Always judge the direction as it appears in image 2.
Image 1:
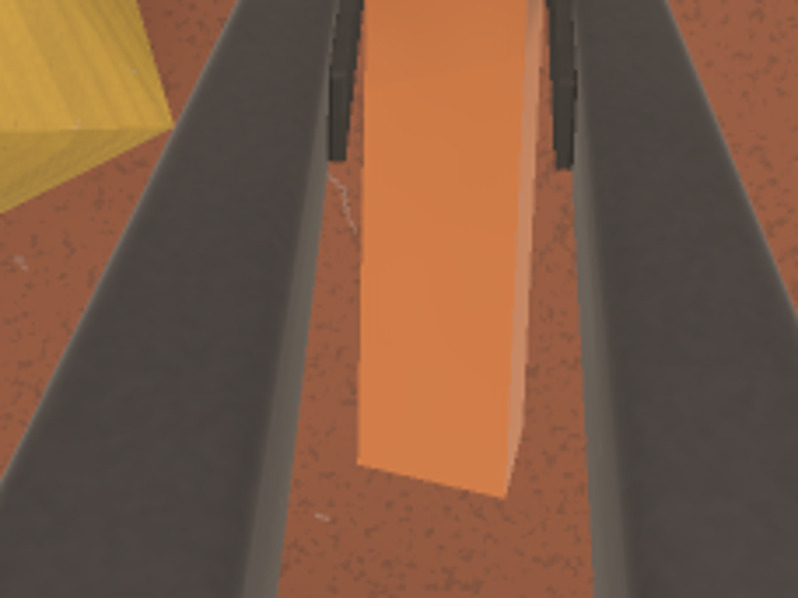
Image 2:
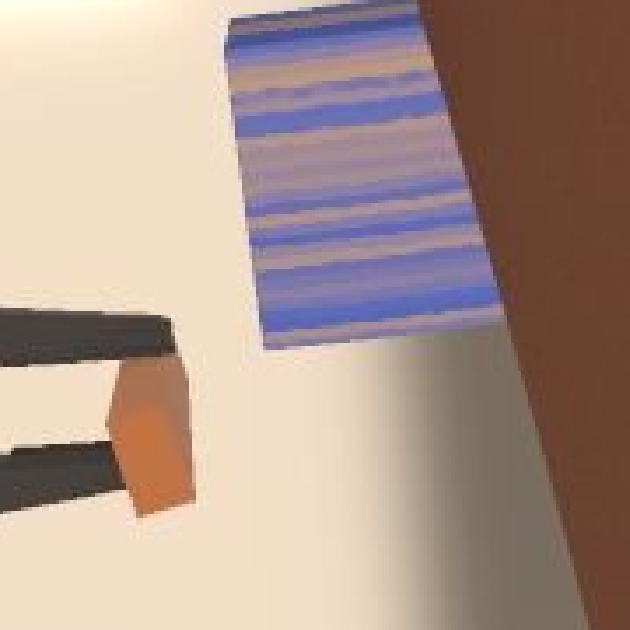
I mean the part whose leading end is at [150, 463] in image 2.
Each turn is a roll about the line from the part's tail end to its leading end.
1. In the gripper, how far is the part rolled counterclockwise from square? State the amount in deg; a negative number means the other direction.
+13
